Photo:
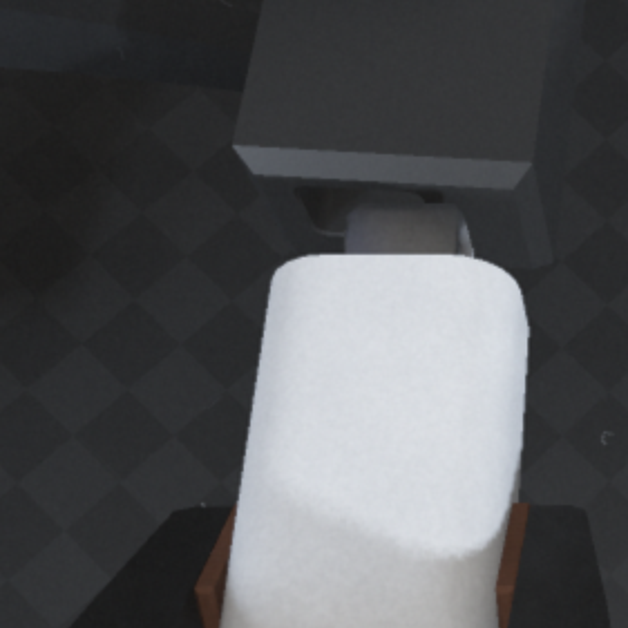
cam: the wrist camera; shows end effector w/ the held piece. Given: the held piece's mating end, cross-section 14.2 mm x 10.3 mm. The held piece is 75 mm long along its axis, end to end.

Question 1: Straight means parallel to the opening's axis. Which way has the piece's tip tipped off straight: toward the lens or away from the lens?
Away from the lens, by 6°.

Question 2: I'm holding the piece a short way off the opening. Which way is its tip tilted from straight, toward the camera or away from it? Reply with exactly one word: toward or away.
away

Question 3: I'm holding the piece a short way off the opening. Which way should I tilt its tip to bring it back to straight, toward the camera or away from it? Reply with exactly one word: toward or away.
toward

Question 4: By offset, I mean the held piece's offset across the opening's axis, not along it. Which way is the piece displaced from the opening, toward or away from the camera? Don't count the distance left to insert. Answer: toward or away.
toward

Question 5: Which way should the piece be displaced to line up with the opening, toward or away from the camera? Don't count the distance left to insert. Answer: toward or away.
away

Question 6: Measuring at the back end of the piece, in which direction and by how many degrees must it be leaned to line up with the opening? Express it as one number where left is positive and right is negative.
+3°

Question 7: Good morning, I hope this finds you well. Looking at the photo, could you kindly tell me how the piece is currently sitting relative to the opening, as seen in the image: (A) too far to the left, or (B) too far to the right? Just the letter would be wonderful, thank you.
B
